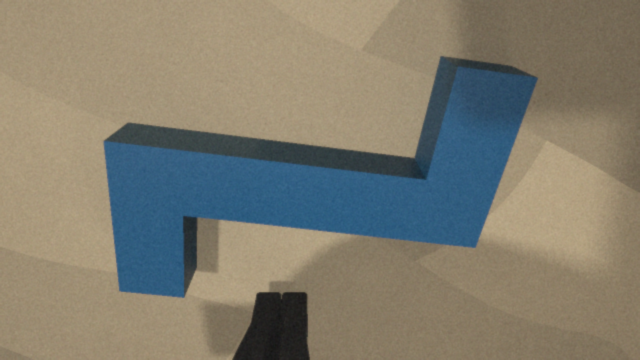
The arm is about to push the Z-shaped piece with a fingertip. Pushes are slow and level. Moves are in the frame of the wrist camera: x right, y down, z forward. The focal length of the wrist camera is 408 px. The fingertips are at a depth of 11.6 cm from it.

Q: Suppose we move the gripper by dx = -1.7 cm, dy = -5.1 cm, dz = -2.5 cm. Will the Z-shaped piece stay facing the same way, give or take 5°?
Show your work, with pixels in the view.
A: The push goes from (282, 311) to (193, 116).
In the view, it goes mostly up.
The center of mass is at (303, 185).
The push's line passes left of the center of mass.
Pushing up, left of the center of mass, turns it clockwise.
Answer: No

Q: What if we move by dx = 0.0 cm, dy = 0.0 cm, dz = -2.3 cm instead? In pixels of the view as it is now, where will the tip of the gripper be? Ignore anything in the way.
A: (273, 344)
